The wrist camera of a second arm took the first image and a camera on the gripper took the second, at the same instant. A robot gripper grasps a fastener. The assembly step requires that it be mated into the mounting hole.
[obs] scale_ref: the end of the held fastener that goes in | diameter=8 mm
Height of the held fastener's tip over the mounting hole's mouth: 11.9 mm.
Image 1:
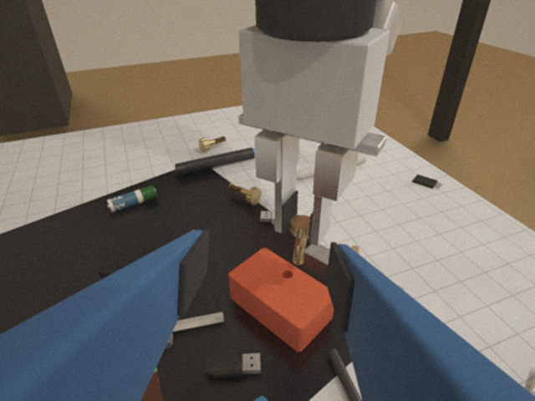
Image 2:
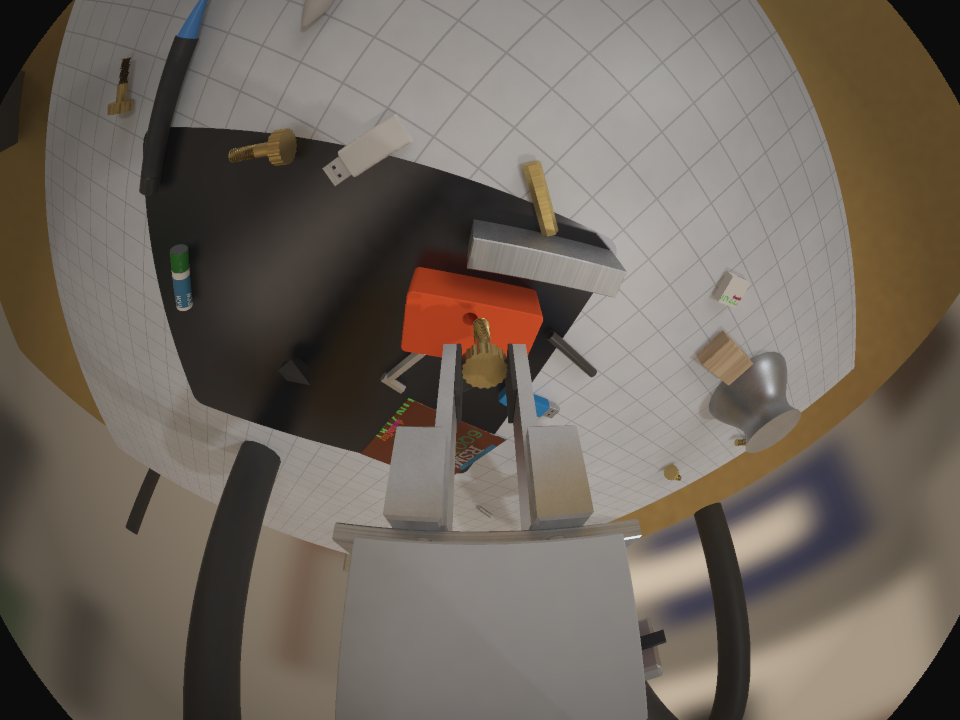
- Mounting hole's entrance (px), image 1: (287, 274)
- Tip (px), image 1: (298, 261)
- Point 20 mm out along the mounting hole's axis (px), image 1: (288, 255)
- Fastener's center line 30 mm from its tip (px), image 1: (302, 229)
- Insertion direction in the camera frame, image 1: [0.01, 0.81, 0.58]
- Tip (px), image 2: (481, 324)
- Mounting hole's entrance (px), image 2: (470, 319)
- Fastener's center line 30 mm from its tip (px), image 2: (484, 361)
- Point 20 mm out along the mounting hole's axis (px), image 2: (469, 343)
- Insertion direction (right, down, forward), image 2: [-0.01, -0.69, 0.73]
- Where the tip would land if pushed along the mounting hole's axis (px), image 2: (480, 310)
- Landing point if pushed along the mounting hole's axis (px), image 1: (297, 272)
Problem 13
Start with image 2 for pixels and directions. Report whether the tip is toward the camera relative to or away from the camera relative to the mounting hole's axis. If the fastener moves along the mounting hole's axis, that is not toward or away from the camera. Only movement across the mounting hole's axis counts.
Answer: Toward
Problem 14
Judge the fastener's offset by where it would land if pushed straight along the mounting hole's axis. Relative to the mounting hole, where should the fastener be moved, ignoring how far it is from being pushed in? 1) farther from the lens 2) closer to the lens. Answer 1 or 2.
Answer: 1
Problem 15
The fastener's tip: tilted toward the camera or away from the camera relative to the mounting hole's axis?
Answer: Away
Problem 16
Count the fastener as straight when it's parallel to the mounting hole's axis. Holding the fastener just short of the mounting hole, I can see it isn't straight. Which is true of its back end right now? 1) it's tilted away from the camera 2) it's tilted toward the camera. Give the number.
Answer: 2
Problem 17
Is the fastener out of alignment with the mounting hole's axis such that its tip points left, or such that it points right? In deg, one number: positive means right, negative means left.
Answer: -2
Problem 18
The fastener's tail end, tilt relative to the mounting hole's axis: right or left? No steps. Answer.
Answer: Right
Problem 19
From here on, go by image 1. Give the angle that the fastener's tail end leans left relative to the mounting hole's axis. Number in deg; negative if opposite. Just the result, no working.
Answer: -4
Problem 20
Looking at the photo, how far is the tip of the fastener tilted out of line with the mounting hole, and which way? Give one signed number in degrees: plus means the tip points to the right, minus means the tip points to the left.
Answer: -4°
